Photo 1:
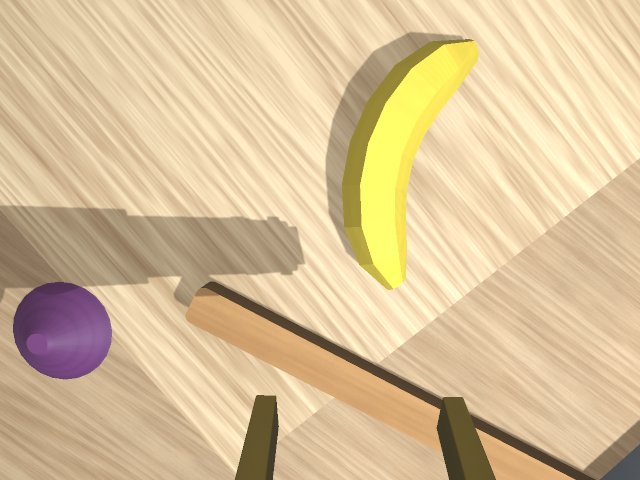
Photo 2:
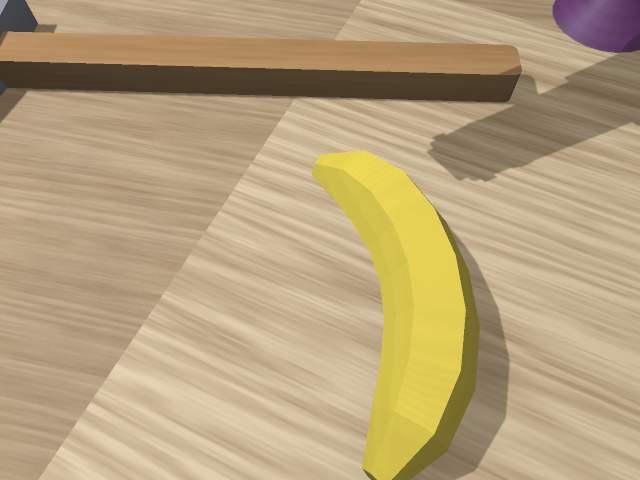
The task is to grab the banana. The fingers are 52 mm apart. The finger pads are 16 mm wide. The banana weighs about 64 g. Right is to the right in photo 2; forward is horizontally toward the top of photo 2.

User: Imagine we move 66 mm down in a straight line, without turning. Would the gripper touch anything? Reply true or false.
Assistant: false
